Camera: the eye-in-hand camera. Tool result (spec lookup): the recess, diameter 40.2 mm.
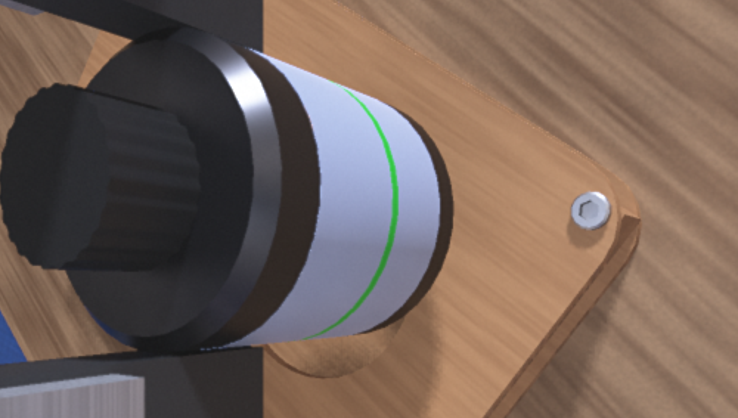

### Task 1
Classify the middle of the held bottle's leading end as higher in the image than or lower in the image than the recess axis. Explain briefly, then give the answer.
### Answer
Leading end at (352, 218), recess at (317, 269)
Gap along the axis ≈ 9.7 mm
Pushed straight in, it lands at (382, 222)
Its miss has a component of 51.3 px toward the top of the picture
Scale that way ≈ 5.58 px/mm
Offset = 51.3 / 5.58 = 9.2 mm
=> Higher
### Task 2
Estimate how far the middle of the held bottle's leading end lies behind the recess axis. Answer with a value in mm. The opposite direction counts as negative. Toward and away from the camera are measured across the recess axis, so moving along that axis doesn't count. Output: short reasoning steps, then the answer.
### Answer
Leading end at (352, 218), recess at (317, 269)
Gap along the axis ≈ 9.7 mm
Pushed straight in, it lands at (382, 222)
Its miss has a component of 61.4 px toward the viewer
Scale that way ≈ 4.68 px/mm
Offset = 61.4 / 4.68 = 13.1 mm
=> -13.1
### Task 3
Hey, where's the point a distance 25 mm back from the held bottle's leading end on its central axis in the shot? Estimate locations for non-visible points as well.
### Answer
(252, 205)
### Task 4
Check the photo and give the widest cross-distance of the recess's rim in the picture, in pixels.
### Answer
217
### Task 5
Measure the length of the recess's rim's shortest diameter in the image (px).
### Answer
177
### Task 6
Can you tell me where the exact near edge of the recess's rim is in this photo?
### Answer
(413, 278)
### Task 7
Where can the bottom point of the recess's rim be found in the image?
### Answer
(309, 376)
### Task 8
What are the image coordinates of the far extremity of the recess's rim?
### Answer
(236, 261)
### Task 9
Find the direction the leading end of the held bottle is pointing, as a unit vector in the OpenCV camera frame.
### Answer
[0.60, 0.01, 0.80]
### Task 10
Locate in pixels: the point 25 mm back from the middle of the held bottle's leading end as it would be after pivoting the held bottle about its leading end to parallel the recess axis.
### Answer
(252, 206)
